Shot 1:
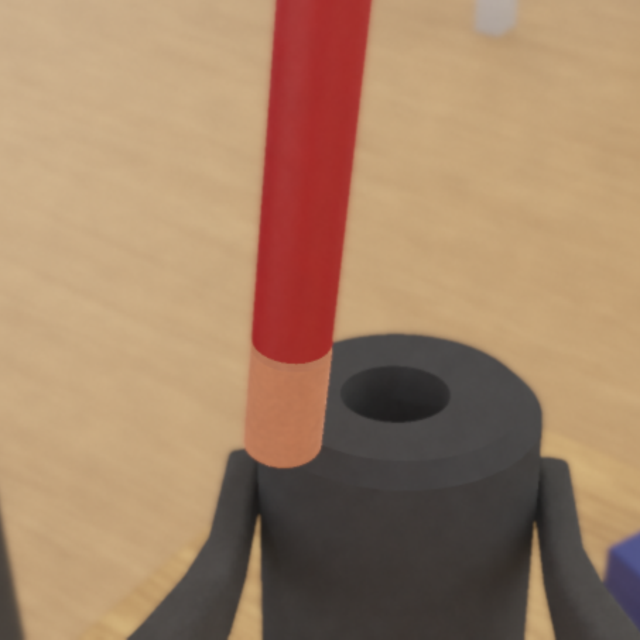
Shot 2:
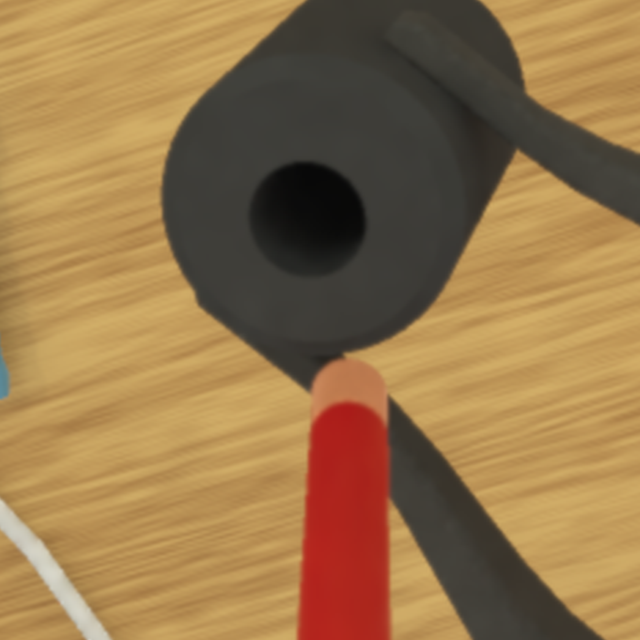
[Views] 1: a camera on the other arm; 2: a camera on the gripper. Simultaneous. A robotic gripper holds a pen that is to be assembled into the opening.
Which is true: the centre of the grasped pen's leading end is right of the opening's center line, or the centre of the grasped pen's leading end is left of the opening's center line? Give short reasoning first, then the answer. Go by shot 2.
Leading end at x=349, y=391, opening at x=307, y=220
Gap along the axis ≈ 1.8 mm
Pushed straight in, it lands at x=352, y=385
Its miss has a component of 44.1 px right
Scale that way ≈ 9.37 px/mm
Offset = 44.1 / 9.37 = 4.7 mm
=> right
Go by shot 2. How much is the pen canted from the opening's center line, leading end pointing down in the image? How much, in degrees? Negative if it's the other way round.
-1
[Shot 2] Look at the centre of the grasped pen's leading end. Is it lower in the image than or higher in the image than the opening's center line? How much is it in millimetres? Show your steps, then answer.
Leading end at x=349, y=391, opening at x=307, y=220
Gap along the axis ≈ 1.8 mm
Pushed straight in, it lands at x=352, y=385
Its miss has a component of 163.5 px down in the image
Scale that way ≈ 9.13 px/mm
Offset = 163.5 / 9.13 = 17.9 mm
=> lower, 17.9 mm
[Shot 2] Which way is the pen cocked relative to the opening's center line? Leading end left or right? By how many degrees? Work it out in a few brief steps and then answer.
Leading end at x=349, y=391
50 mm back along its center line: x=345, y=580
If it were straight, that would be at x=247, y=570
The difference has a component of 96.6 px right
At about 11.17 px/mm, that's 96.6 / 11.17 = 8.6 mm
Its back end leans asin(8.6 / 50) = 10° that way, so its leading end points left
=> left, 10°
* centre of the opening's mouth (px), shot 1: x=395, y=393
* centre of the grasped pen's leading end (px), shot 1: x=281, y=448
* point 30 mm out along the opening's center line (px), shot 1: x=402, y=142
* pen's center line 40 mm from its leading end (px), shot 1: x=314, y=98
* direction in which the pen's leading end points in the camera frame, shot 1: [-0.13, 0.83, 0.55]
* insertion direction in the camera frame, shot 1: [-0.04, 0.91, 0.42]
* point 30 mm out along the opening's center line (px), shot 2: x=244, y=302
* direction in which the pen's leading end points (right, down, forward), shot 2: [0.00, -0.40, 0.92]
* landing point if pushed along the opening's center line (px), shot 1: x=281, y=463
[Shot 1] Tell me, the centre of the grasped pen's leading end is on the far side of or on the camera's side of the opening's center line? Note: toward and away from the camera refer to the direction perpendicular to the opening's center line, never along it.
camera's side
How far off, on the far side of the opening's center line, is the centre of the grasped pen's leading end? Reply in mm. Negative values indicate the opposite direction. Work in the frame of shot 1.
-14.0
